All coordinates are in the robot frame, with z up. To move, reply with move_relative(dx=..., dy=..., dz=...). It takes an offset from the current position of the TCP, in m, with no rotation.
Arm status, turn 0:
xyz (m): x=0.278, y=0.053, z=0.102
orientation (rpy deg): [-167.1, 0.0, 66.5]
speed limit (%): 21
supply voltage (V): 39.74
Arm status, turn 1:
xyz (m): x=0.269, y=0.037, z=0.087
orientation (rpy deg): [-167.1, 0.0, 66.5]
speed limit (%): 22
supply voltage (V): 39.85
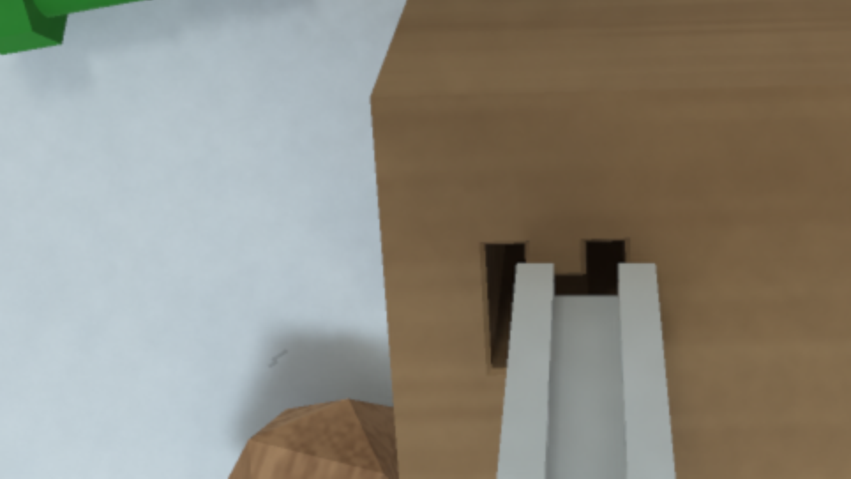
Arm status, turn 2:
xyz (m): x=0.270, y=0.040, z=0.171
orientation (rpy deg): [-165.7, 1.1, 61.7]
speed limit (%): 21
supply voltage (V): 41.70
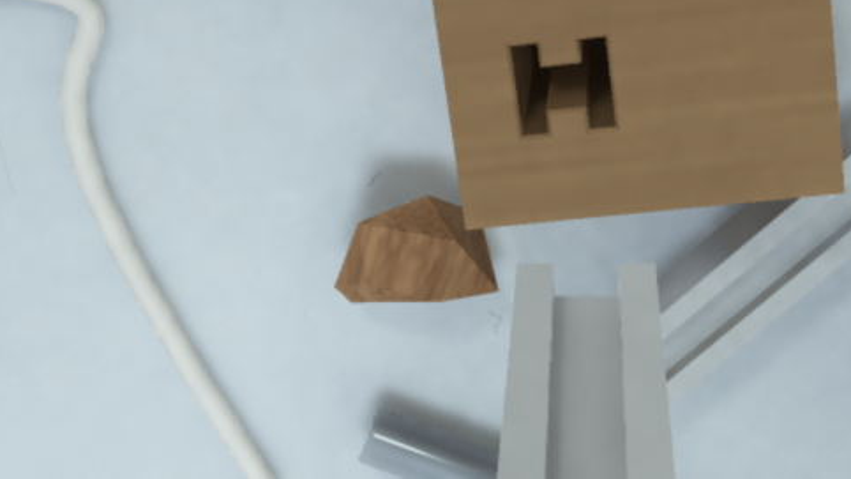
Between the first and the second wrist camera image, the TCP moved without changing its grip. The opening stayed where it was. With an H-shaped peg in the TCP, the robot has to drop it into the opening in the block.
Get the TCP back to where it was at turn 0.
move_relative(dx=0.008, dy=0.013, dz=-0.069)
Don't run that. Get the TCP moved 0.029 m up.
move_relative(dx=0.000, dy=0.000, dz=0.029)
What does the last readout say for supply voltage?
41.70 V
